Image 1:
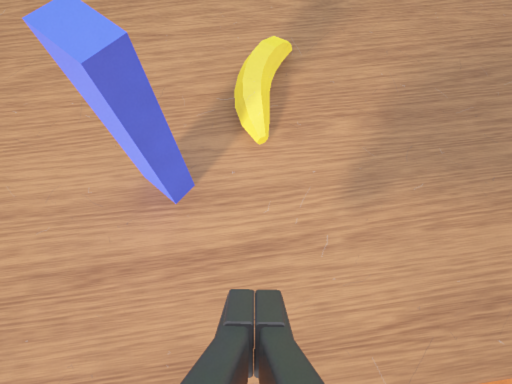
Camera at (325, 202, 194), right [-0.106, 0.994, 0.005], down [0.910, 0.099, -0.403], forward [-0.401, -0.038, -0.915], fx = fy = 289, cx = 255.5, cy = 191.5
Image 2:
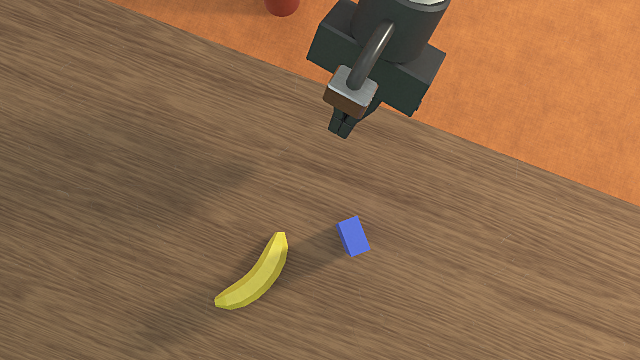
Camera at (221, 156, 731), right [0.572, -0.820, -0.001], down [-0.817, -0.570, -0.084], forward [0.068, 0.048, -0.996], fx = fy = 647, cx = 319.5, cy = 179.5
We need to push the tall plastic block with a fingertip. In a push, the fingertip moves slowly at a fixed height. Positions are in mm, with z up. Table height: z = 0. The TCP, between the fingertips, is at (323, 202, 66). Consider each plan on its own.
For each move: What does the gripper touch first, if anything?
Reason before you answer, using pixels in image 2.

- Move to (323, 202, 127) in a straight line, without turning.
Path of the gripper's tip: (340, 128) to (342, 117)
Height above the table: 66 mm to 127 mm
Nothing is in the way.
Answer: Nothing

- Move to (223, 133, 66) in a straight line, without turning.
Path of the gripper's tip: (340, 128) to (340, 245)
Height above the table: 66 mm to 66 mm
After 84 mm, a finger hits the tall plastic block at (345, 220).
Answer: The tall plastic block
